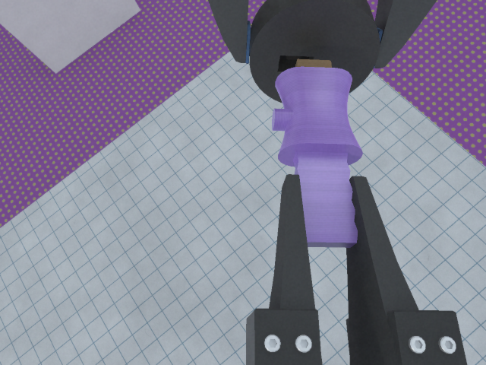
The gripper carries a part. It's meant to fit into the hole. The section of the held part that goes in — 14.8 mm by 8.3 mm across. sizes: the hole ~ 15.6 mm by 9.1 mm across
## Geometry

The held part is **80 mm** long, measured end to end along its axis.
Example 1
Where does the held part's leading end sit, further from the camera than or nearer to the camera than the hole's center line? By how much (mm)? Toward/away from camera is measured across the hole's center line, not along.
Nearer, 4.0 mm
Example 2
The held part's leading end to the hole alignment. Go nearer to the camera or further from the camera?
Further
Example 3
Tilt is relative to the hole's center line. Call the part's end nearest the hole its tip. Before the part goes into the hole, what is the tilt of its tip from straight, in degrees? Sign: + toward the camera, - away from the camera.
+9°
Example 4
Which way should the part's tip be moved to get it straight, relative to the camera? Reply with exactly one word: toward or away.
away
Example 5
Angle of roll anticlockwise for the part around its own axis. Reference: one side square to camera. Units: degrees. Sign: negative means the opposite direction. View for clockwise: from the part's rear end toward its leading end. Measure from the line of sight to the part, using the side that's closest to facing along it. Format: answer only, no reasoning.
-16
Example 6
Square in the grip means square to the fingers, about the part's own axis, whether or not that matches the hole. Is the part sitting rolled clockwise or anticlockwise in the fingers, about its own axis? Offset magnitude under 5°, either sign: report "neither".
neither
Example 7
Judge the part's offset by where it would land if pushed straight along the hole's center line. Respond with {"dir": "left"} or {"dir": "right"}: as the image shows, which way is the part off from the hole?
{"dir": "right"}
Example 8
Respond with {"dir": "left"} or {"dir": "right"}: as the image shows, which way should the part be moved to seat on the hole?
{"dir": "left"}
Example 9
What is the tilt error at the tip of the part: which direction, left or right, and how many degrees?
Right, 2°
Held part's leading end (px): [311, 66]
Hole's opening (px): [295, 64]
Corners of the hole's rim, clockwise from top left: [280, 55], [314, 57], [310, 73], [277, 72]
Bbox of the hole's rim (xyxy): [277, 55, 314, 73]
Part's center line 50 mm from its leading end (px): [320, 168]
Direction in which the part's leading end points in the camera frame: [0.01, -0.91, 0.40]
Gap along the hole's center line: 7.8 mm
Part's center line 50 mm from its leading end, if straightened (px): [325, 157]
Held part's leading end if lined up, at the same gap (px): [296, 76]
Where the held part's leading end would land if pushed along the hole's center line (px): [310, 54]
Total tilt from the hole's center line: 9°
